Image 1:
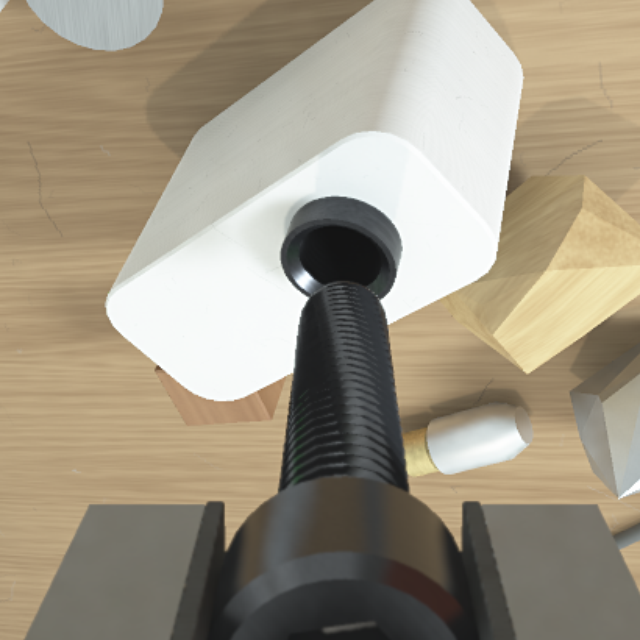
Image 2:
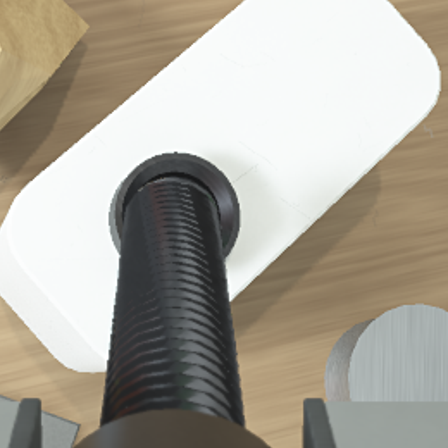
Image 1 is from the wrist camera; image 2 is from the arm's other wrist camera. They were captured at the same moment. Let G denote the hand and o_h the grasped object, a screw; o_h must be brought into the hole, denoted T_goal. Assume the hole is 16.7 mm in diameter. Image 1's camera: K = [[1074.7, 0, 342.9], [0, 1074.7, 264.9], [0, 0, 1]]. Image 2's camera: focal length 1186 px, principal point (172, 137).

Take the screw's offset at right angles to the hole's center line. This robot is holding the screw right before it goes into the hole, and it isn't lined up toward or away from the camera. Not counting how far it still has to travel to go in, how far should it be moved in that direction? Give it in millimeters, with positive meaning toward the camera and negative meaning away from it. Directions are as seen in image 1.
-5 mm

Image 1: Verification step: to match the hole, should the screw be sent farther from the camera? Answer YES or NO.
YES

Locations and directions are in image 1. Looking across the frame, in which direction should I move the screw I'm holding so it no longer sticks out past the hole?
To the left.

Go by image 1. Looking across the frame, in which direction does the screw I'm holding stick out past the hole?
To the right.

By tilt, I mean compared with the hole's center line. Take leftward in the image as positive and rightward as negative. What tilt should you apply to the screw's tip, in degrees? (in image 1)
-5°

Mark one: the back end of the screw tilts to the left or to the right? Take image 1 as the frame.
right

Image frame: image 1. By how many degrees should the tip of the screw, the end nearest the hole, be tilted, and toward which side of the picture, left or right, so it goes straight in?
5° to the right

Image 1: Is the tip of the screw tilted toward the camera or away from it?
away
